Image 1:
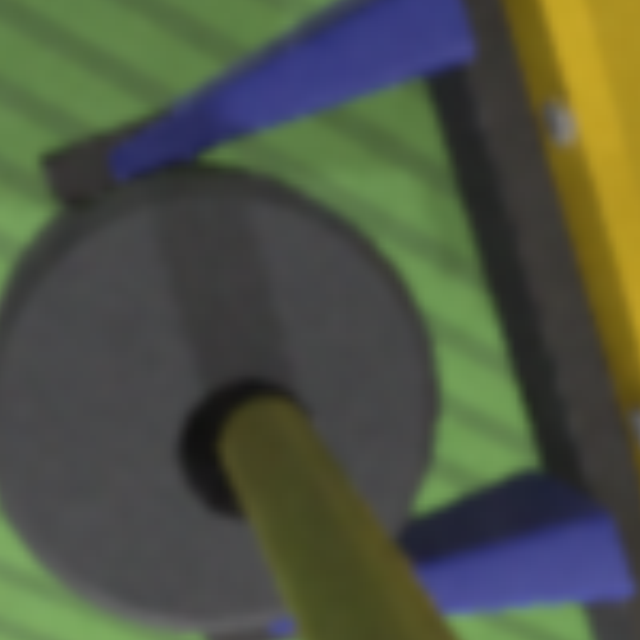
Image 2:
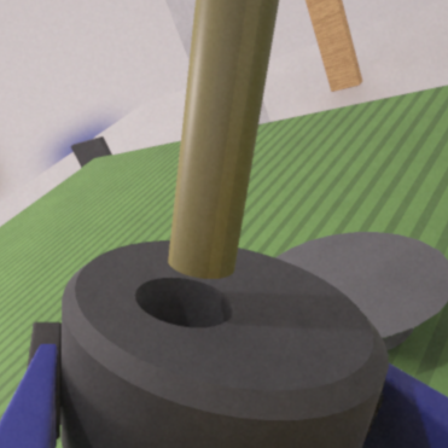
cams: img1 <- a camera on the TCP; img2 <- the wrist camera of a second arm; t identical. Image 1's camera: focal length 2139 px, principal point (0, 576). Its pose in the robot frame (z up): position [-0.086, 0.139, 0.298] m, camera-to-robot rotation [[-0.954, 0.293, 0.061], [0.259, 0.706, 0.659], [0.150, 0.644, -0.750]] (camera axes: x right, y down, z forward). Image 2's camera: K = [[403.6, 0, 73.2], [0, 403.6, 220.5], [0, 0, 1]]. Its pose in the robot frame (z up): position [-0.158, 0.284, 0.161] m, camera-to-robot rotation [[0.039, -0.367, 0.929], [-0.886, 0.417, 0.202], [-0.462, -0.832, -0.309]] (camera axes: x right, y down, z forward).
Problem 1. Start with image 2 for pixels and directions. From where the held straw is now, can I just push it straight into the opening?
Yes. It's lined up and straight, so guide it straight in.
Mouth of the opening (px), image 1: (249, 450)
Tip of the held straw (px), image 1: (268, 444)
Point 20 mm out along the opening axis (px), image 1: (267, 488)
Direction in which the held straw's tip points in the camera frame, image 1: [0.02, -0.24, 0.97]
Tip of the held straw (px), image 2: (200, 264)
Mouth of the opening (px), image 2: (183, 299)
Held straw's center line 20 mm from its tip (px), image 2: (218, 130)
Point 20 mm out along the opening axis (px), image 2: (197, 180)
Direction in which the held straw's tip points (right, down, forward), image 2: [-0.02, 0.94, 0.34]
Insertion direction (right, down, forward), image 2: [-0.02, 0.94, 0.34]
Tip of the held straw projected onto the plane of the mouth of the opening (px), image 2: (195, 306)
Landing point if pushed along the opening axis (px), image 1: (262, 432)
